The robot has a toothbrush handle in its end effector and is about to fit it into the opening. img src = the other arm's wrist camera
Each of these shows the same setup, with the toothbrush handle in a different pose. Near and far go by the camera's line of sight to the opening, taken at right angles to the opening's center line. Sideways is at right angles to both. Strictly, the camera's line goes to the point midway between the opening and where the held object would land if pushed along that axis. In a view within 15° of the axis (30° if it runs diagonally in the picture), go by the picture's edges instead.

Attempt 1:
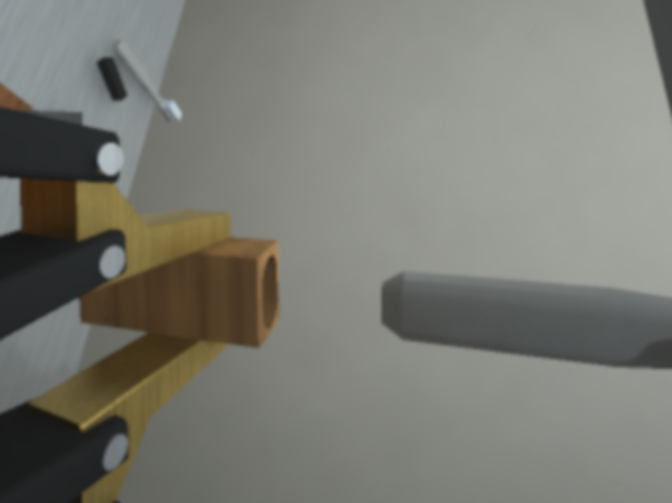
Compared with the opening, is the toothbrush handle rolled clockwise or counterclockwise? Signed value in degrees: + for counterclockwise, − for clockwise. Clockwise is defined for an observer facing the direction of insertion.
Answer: 0

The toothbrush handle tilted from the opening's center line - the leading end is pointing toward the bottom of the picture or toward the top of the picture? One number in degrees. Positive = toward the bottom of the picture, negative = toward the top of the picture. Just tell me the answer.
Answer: 0

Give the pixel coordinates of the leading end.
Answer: (382, 302)

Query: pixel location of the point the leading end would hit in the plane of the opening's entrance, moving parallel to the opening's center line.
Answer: (270, 291)

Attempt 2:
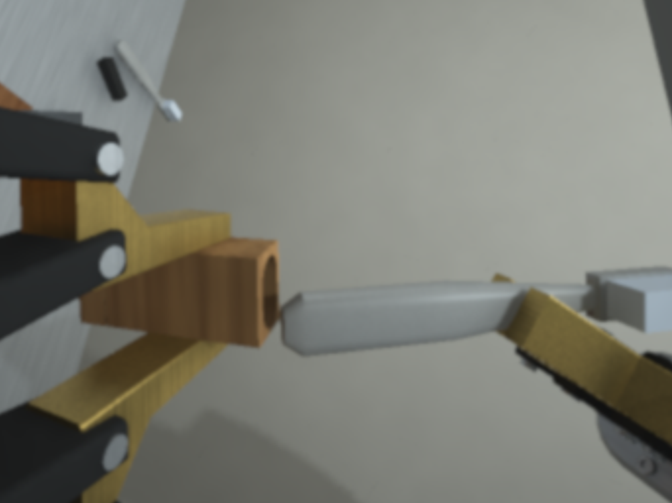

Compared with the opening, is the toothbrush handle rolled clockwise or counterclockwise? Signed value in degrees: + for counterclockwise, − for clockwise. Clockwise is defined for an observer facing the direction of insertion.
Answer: -4

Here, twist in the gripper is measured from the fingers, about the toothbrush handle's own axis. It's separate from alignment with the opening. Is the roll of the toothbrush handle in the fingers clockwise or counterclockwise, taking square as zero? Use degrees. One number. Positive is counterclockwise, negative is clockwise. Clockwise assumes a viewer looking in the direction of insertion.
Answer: 0

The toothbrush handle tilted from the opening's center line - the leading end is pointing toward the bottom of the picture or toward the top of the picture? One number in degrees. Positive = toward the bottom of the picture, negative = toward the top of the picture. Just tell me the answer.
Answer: 11

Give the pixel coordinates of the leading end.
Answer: (282, 325)

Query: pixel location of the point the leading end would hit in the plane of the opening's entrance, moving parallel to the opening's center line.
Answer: (270, 324)

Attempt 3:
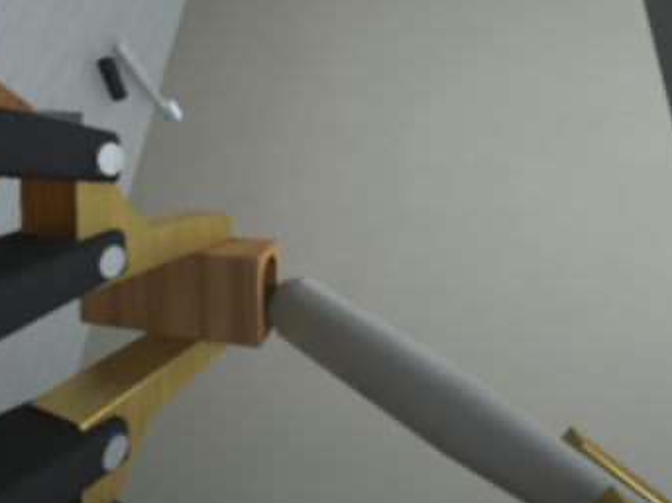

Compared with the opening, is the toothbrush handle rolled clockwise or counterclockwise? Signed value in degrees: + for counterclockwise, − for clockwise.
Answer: -11

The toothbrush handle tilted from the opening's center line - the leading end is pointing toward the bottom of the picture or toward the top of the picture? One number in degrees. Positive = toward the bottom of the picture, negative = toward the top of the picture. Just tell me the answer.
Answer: -24

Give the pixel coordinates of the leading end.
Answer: (278, 296)

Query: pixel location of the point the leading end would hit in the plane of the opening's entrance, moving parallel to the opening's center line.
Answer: (270, 295)

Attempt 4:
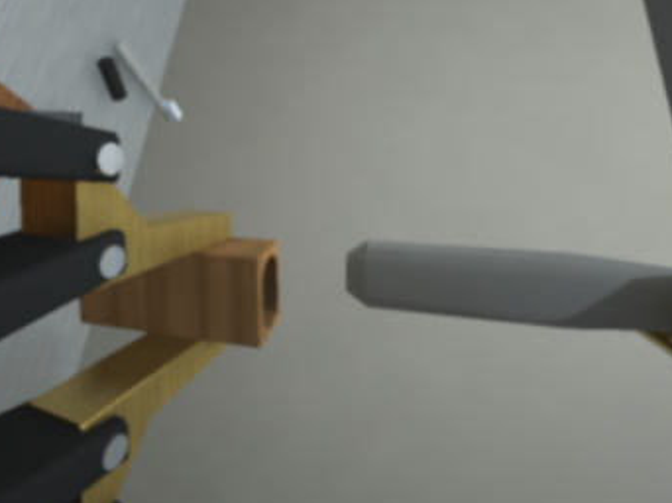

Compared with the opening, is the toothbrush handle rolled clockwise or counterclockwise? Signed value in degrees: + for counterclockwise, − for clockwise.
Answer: 1

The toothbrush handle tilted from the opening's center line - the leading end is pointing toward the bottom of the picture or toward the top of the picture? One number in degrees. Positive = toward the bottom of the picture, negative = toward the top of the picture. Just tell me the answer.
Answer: 0

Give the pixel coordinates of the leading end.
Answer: (347, 271)

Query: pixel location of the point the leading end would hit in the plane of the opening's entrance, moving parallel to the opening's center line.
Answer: (269, 264)

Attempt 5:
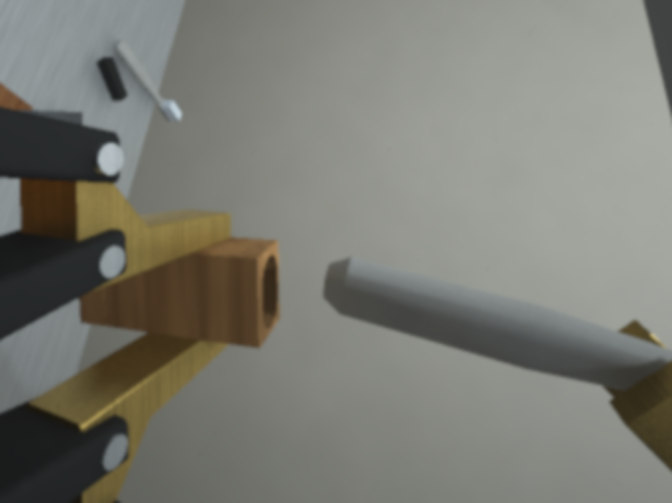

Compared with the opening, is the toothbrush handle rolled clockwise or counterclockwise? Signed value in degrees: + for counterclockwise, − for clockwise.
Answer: 26

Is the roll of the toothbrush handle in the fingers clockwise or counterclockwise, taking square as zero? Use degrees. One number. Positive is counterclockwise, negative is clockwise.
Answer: 26

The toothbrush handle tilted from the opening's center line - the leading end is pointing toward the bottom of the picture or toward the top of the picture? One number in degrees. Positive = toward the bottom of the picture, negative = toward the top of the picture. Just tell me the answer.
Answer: -10

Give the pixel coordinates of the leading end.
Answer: (326, 280)

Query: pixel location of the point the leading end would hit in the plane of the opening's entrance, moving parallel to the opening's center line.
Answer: (270, 275)

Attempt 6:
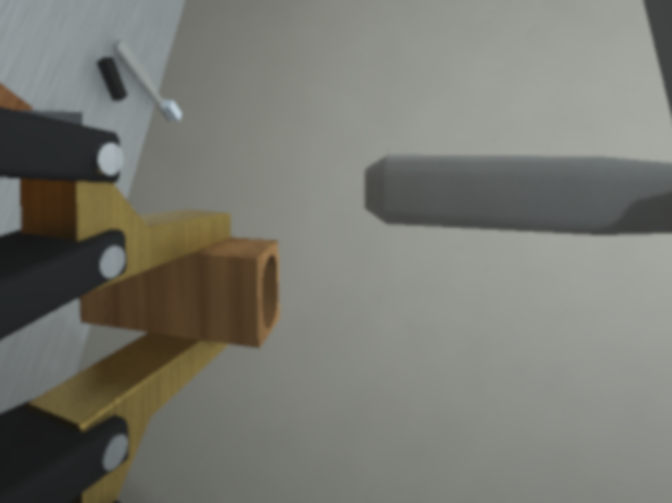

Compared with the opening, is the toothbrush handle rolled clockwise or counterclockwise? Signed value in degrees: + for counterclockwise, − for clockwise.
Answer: 1

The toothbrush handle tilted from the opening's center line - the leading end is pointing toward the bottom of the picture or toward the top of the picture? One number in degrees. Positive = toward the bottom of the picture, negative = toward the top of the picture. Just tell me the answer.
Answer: 0

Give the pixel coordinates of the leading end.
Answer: (365, 188)

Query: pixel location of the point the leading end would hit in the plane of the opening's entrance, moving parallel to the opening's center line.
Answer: (267, 185)

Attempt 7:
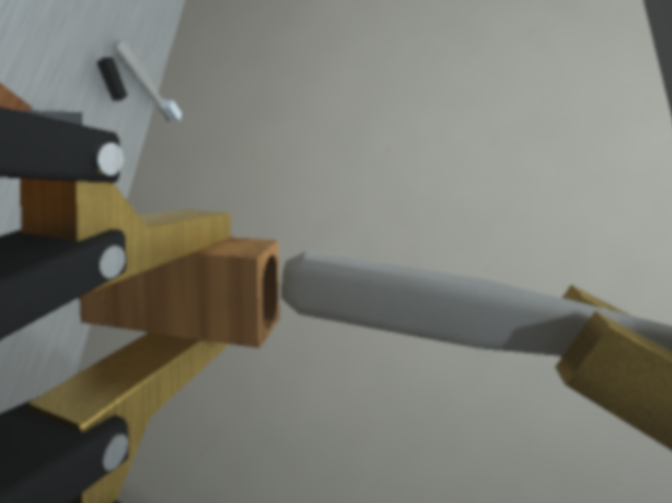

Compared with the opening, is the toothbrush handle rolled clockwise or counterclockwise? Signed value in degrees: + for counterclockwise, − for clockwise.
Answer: 0

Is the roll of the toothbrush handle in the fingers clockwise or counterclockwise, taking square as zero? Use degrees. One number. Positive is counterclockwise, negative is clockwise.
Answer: 0

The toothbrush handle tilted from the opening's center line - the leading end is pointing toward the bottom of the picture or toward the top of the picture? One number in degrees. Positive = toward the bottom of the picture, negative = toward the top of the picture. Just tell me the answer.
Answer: -4

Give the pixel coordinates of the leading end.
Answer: (283, 279)

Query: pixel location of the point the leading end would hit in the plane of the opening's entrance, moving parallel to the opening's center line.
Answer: (270, 277)

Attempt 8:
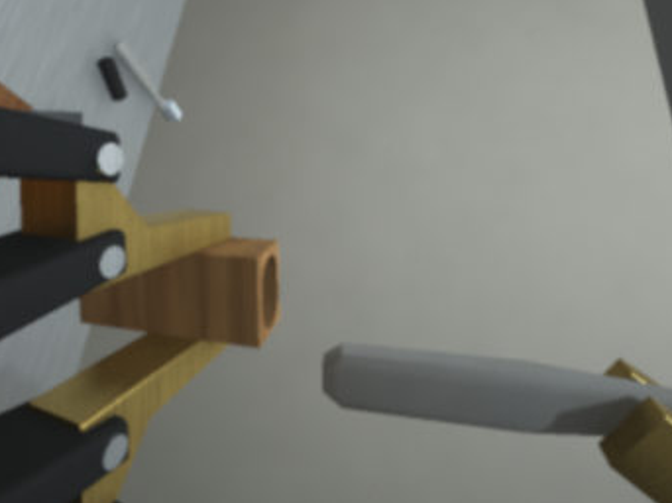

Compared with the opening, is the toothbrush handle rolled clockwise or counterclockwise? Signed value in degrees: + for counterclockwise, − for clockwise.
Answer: 0

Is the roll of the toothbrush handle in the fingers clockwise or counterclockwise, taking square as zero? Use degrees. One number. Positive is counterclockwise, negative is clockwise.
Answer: 0

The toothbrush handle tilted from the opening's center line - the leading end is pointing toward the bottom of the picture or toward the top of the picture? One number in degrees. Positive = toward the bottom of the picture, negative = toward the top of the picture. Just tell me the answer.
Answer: 2

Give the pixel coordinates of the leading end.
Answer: (323, 372)

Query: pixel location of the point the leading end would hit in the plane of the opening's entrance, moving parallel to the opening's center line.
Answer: (274, 364)
